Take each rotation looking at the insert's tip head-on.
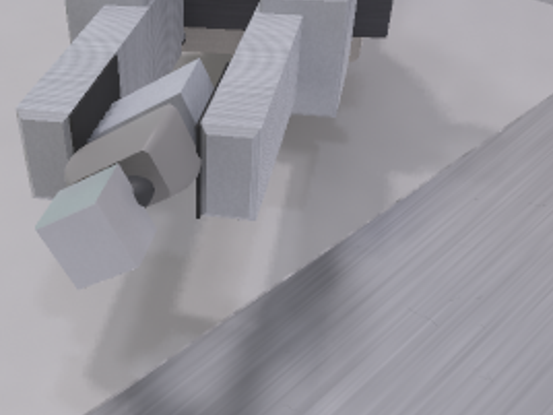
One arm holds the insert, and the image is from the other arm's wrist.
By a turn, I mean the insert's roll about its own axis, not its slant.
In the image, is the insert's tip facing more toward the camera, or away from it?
toward
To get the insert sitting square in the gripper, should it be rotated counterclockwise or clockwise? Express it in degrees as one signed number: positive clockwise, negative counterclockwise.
28
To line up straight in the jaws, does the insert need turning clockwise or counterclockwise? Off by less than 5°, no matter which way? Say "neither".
clockwise
